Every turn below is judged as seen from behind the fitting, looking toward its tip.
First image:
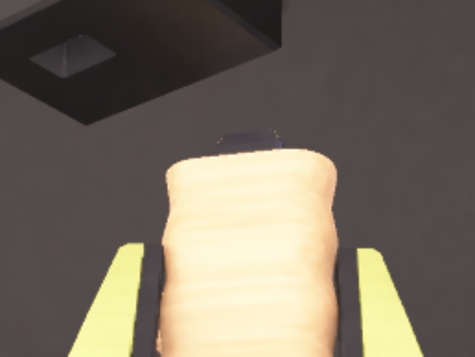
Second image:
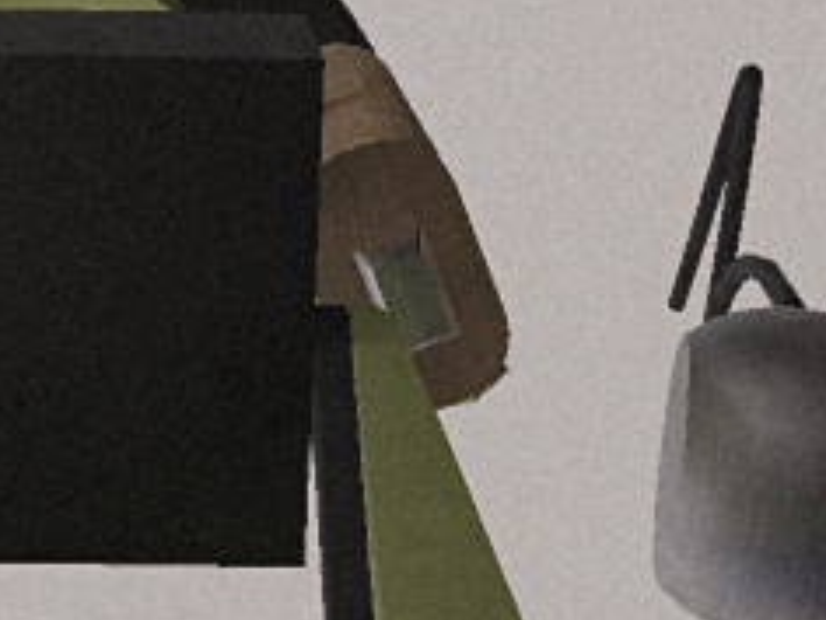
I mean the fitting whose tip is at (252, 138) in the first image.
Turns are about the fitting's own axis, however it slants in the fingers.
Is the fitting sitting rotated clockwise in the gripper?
no
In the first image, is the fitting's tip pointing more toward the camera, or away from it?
away
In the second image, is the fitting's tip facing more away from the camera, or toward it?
toward
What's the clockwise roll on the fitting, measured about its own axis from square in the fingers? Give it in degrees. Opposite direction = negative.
-15
